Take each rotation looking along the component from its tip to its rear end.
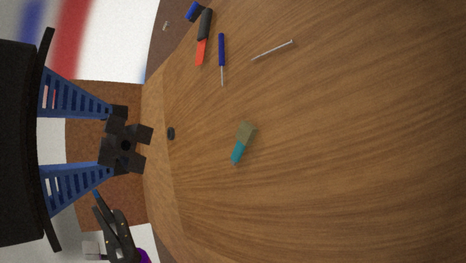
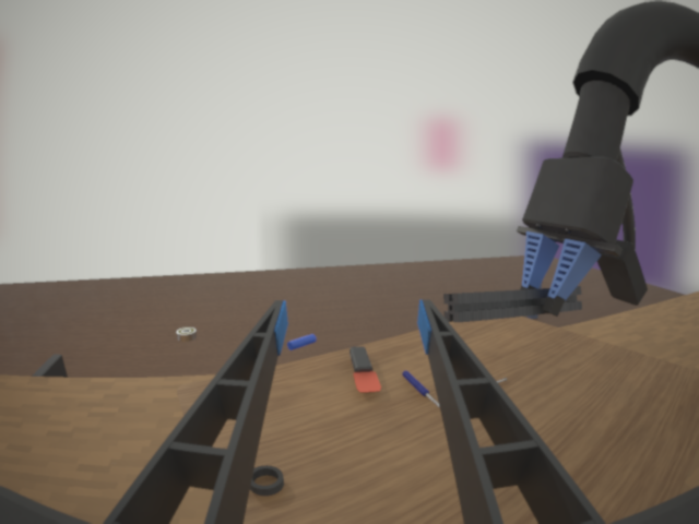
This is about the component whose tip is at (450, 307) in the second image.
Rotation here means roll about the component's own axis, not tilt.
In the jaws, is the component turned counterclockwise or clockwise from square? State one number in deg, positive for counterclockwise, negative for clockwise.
+17
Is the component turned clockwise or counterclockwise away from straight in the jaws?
counterclockwise
